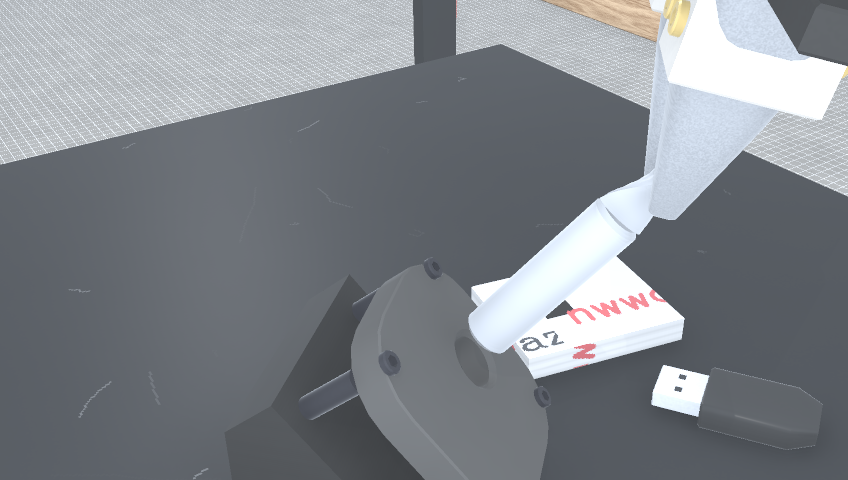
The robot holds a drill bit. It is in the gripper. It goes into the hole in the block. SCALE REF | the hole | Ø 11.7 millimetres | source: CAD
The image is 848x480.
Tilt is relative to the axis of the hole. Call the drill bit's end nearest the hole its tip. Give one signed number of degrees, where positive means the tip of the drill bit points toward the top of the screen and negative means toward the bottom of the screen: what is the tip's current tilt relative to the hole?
-11
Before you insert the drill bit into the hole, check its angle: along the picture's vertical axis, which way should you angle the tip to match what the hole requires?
Up
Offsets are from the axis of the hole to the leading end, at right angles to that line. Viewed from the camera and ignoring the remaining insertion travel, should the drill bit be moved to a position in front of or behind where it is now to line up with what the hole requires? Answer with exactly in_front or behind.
behind
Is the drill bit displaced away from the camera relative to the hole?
No
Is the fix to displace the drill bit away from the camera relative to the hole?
Yes
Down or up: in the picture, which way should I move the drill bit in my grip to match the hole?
down
